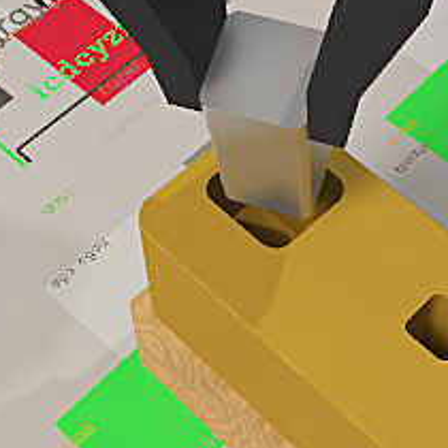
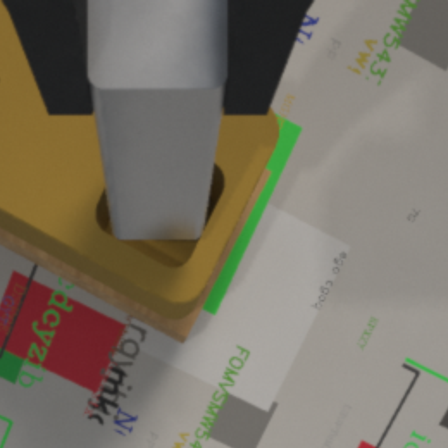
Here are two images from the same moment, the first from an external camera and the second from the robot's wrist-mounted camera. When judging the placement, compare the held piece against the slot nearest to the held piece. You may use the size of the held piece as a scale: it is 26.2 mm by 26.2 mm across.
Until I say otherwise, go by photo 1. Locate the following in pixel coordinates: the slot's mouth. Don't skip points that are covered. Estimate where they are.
(275, 188)

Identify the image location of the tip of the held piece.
(279, 167)

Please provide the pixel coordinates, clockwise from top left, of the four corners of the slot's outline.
(197, 188), (274, 126), (352, 188), (275, 255)

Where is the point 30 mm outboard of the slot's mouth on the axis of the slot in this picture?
(277, 126)

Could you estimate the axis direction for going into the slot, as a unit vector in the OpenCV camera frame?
[-0.02, 0.54, 0.84]

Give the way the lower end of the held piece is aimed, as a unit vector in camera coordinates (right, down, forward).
[0.05, 0.34, 0.94]

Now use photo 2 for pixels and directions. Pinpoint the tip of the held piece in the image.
(157, 193)

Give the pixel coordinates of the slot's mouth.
(159, 198)

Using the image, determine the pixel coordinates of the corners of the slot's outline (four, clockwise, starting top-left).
(136, 117), (232, 173), (181, 275), (88, 223)

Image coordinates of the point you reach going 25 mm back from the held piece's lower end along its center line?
(157, 139)

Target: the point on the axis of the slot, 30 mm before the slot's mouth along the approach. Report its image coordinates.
(159, 164)

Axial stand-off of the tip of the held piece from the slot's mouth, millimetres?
9.3 mm

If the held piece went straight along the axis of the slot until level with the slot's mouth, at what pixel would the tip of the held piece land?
(157, 203)

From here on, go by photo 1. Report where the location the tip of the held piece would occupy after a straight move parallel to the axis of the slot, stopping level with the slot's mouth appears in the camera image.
(278, 185)

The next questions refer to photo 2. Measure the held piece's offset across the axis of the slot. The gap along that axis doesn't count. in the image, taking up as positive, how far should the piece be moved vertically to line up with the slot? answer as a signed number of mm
+1.2 mm

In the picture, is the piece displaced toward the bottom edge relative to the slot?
Yes

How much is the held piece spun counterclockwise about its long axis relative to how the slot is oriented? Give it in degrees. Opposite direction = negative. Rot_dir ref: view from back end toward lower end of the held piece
28

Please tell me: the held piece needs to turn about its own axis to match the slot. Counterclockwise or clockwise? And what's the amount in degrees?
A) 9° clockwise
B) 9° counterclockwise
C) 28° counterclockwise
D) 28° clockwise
D

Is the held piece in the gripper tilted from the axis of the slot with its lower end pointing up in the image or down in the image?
down

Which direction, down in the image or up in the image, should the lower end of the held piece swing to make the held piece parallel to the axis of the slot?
up
